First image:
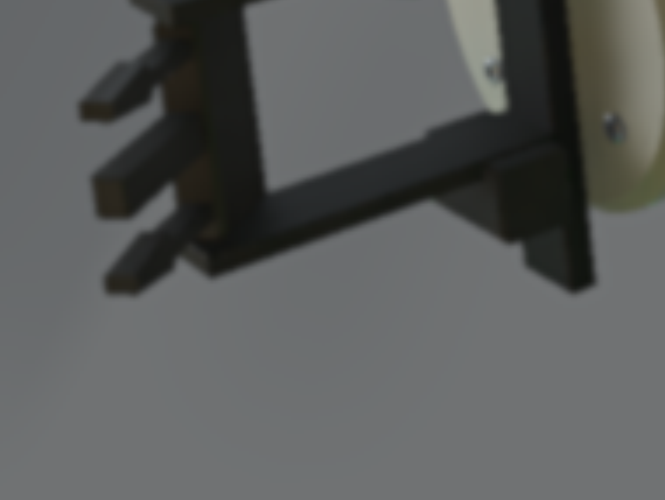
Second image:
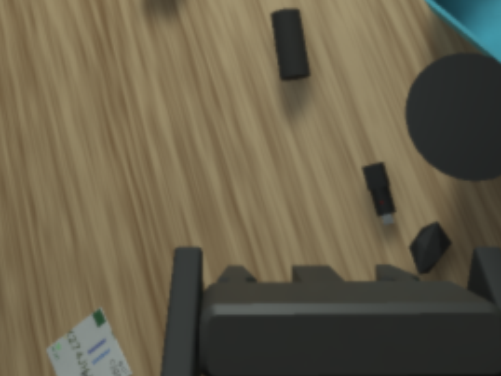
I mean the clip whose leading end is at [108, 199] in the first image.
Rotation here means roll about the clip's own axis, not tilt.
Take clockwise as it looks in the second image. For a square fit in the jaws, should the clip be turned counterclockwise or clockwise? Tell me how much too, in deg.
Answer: 0.0°
